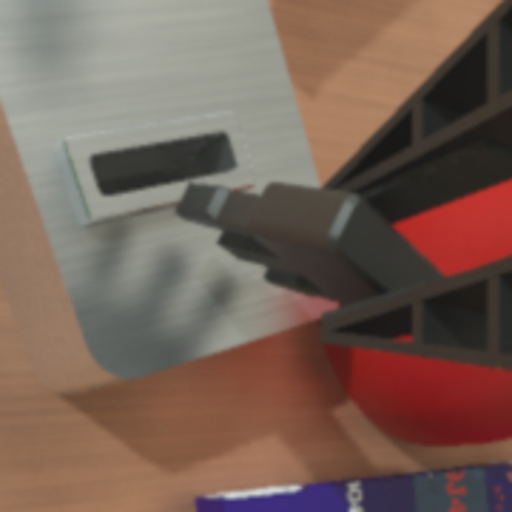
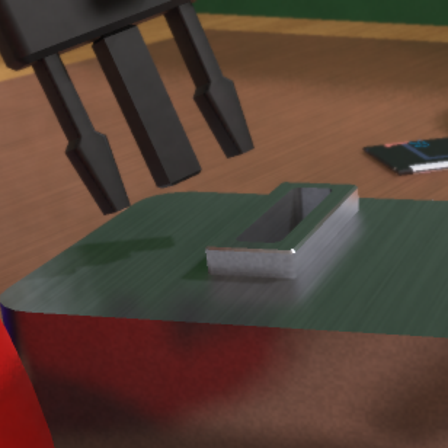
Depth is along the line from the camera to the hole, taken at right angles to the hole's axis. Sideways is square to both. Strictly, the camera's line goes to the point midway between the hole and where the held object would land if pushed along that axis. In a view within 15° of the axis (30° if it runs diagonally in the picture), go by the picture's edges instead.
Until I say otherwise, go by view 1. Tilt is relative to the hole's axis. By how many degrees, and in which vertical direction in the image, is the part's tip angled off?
20° up

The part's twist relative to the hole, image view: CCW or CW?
CW

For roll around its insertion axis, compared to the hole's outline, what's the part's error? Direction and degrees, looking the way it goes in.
Clockwise 41°

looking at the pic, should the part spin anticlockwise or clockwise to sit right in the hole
anticlockwise

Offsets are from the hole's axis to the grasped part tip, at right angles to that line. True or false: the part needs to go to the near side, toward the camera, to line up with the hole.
True

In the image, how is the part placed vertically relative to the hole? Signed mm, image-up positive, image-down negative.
-16.0 mm

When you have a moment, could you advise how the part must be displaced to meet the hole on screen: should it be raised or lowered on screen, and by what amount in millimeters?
Raised, 16.0 mm

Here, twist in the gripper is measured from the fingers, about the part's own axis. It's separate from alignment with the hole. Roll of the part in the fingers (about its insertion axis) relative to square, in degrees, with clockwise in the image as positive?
18°
